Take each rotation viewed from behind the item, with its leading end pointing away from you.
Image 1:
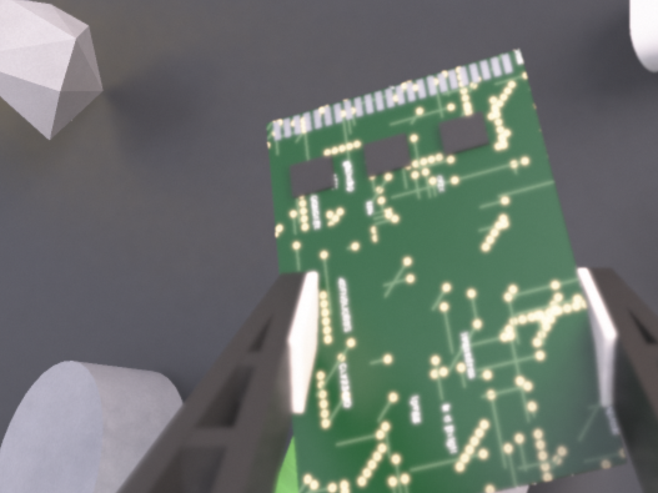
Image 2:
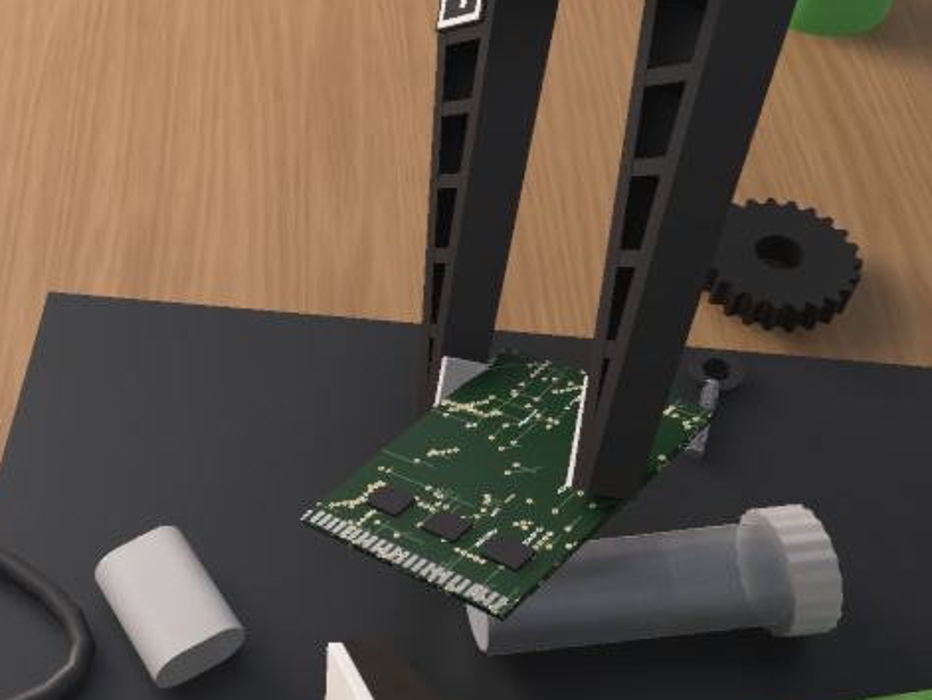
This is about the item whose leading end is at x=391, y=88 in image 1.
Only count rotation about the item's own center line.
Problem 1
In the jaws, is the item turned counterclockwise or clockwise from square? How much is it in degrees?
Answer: 17 degrees counterclockwise
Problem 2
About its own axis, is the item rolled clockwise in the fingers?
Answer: No
